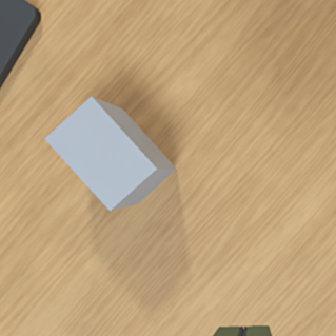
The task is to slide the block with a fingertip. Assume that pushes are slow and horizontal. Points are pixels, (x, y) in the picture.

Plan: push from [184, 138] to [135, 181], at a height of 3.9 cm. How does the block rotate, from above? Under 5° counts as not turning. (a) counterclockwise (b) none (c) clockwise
c
